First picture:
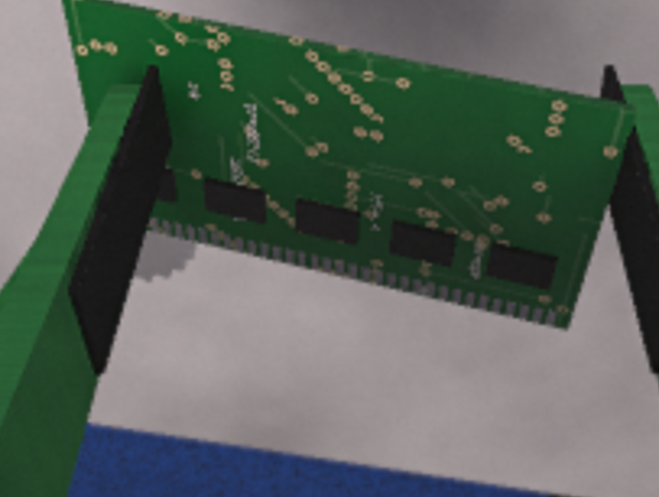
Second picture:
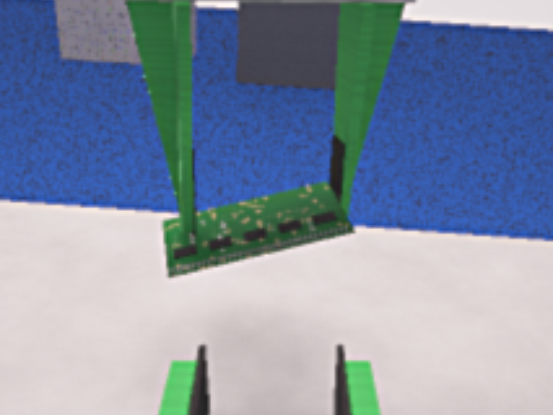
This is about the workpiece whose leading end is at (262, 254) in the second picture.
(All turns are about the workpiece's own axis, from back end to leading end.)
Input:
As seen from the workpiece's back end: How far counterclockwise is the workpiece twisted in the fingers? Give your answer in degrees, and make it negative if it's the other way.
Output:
-13
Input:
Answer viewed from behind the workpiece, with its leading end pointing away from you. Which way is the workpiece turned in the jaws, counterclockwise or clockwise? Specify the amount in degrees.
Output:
13 deg clockwise
